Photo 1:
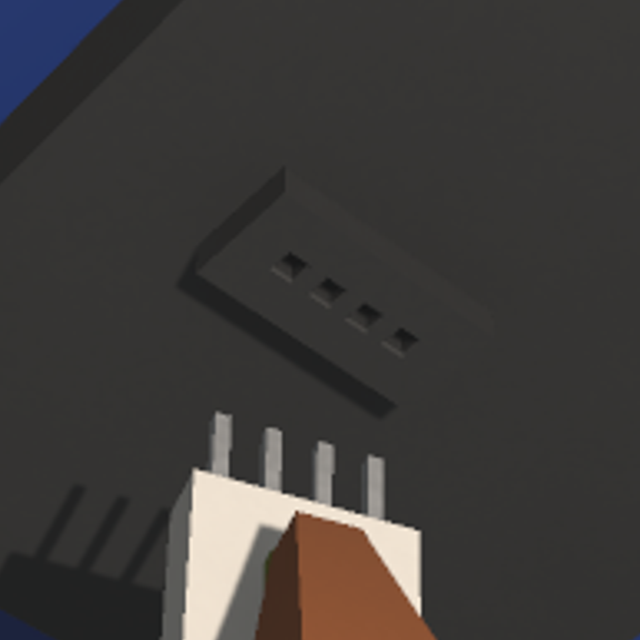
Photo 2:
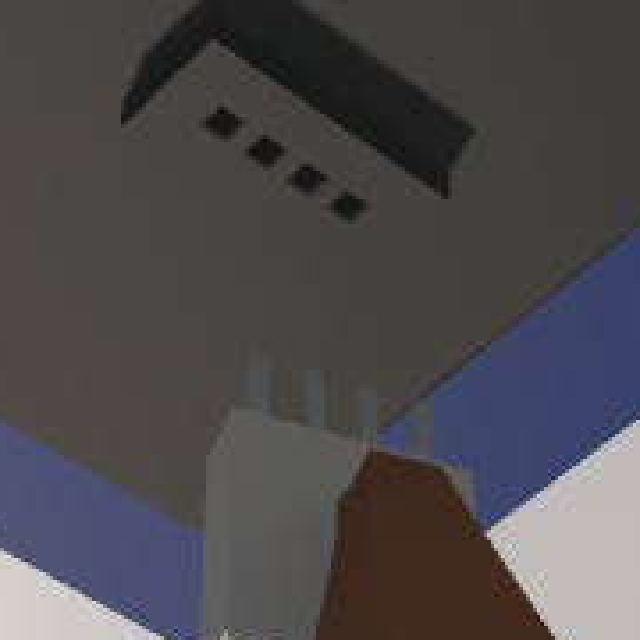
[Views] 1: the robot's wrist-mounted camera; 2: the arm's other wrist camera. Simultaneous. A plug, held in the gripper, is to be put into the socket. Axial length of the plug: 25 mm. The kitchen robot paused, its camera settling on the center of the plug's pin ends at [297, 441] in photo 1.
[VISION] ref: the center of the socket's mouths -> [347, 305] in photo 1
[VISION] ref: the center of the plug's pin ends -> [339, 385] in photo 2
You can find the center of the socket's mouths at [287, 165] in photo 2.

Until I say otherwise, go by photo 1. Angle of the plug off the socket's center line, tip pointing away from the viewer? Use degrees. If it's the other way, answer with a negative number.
-2
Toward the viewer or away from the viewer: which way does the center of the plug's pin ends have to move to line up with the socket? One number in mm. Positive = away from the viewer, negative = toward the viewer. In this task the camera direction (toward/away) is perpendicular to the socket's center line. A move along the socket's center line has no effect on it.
3.2
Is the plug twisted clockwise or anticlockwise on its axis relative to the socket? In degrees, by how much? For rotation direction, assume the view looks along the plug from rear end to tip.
anticlockwise, 20 deg
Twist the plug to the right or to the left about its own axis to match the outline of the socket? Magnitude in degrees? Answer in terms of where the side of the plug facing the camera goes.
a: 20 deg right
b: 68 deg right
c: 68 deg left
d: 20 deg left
a
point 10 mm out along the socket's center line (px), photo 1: [349, 403]
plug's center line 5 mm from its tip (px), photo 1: [295, 498]
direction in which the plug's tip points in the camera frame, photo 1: [0.03, -0.74, 0.67]
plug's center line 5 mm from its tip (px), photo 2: [340, 441]
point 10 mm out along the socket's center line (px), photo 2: [283, 269]
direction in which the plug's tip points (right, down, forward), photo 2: [0.00, -0.68, 0.73]
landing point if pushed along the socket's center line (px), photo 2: [341, 203]
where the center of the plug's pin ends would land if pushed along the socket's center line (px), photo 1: [297, 271]
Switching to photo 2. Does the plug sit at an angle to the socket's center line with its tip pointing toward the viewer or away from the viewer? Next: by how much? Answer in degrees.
away, 2 deg
